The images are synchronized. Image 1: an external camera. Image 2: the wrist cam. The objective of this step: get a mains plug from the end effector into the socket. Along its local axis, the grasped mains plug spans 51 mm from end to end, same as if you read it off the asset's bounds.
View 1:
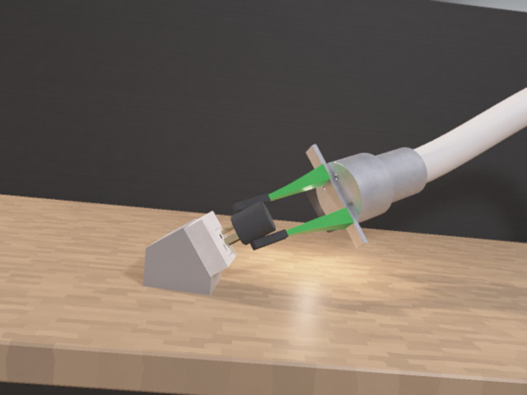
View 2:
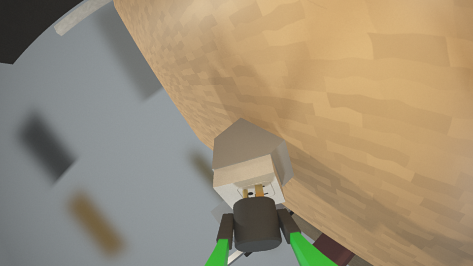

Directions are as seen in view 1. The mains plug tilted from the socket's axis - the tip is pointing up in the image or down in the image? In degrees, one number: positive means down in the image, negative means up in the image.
-1
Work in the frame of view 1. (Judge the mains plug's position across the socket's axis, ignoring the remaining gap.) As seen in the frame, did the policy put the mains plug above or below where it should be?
Above
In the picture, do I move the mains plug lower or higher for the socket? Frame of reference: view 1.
Move it lower in the picture.
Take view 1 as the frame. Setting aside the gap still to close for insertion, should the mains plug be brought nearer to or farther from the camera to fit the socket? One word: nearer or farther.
nearer
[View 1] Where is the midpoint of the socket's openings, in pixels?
(223, 241)
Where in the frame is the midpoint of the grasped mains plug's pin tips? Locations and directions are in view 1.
(224, 238)
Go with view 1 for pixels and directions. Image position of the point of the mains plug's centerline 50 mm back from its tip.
(268, 215)
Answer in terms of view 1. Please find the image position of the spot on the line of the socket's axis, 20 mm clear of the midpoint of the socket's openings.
(241, 232)
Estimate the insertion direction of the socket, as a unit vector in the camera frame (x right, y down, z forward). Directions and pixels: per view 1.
[-0.87, 0.47, 0.15]
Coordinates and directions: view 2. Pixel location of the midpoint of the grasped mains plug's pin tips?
(252, 189)
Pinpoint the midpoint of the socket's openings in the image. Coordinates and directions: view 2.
(256, 192)
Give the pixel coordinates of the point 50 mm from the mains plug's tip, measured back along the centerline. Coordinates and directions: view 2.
(258, 245)
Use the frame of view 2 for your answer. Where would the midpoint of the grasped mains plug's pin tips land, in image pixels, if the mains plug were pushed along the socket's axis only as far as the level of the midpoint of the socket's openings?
(252, 189)
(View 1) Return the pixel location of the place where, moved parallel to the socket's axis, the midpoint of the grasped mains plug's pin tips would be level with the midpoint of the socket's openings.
(223, 238)
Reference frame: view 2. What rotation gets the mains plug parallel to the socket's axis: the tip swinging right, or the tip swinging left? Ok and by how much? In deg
Right, 1°
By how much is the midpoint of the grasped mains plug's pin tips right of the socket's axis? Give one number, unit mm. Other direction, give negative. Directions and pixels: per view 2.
-3.8
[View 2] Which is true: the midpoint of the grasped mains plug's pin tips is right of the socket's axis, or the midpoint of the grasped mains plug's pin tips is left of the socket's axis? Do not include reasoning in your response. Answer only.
Left
